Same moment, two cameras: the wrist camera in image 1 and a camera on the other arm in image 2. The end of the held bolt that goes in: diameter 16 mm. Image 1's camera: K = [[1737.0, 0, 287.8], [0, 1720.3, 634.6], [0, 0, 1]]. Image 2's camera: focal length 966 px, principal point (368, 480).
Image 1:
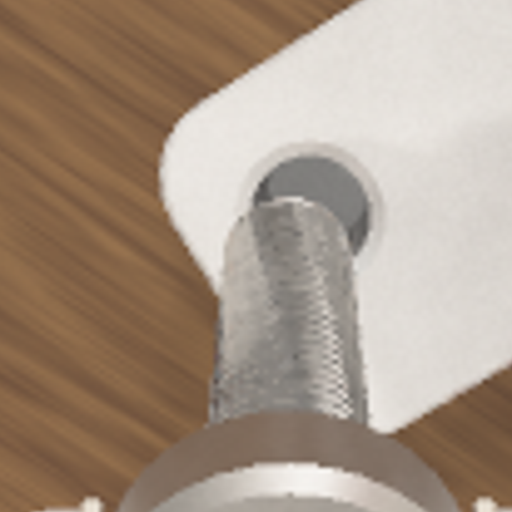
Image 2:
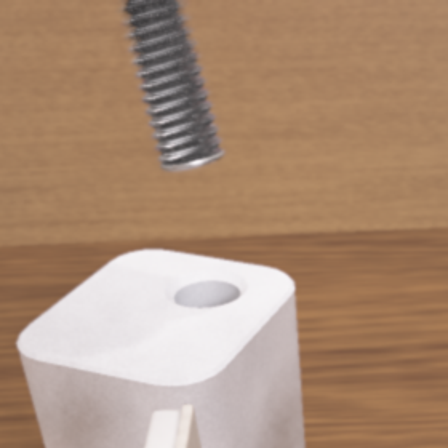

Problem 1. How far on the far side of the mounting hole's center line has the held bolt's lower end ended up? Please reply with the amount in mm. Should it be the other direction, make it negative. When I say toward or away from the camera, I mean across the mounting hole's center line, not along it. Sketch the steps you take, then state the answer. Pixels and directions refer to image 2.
Tip at (193, 162), mounting hole at (206, 288)
Gap along the axis ≈ 31.5 mm
Pushed straight in, it lands at (208, 284)
Its miss has a component of 4.1 px farther from the camera
Scale that way ≈ 1.81 px/mm
Offset = 4.1 / 1.81 = 2.3 mm
Final answer: 2.3
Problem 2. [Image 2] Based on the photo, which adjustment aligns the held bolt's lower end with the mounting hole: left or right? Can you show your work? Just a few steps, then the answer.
Tip at (193, 162), mounting hole at (206, 288)
Gap along the axis ≈ 31.5 mm
Pushed straight in, it lands at (208, 284)
Its miss has a component of 2.7 px right
Scale that way ≈ 3.98 px/mm
Offset = 2.7 / 3.98 = 0.7 mm
Final answer: left
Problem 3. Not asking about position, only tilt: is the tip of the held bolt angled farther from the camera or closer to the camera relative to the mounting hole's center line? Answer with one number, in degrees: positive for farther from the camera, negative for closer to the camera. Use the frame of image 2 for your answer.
-10
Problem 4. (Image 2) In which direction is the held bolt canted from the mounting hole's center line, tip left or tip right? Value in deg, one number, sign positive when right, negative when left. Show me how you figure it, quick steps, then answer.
Tip at (193, 162)
30 mm back along its center line: (156, 23)
If it were straight, that would be at (175, 24)
The difference has a component of 18.9 px left
At about 4.66 px/mm, that's 18.9 / 4.66 = 4.1 mm
Its back end leans asin(4.1 / 30) = 8° that way, so its tip points right
Final answer: 8
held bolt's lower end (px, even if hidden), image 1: (288, 258)
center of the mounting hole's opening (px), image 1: (309, 219)
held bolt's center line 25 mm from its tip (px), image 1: (288, 334)
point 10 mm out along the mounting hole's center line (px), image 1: (307, 226)
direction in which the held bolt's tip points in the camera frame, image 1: [0.00, -0.52, 0.85]
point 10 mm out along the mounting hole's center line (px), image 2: (201, 251)
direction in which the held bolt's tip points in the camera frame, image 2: [0.18, 0.85, 0.49]
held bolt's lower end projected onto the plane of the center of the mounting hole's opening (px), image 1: (297, 231)
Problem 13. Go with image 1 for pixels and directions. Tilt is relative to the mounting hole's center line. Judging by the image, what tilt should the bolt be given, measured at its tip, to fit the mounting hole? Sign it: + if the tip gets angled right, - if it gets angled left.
2°
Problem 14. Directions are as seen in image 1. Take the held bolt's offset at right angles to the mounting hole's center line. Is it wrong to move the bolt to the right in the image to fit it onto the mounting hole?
No
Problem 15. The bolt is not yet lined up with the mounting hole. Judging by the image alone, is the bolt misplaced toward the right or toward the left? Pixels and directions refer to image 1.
Toward the left
